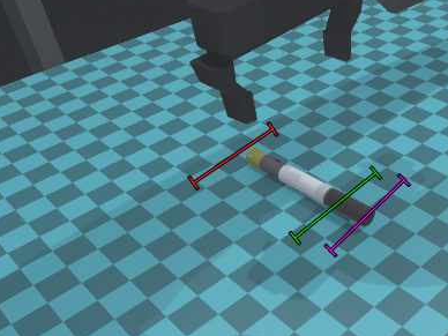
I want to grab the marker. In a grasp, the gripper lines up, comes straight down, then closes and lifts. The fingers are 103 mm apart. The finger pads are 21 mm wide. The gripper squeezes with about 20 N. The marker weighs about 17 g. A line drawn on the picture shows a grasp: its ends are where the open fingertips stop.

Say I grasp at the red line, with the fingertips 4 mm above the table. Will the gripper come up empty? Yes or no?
Yes
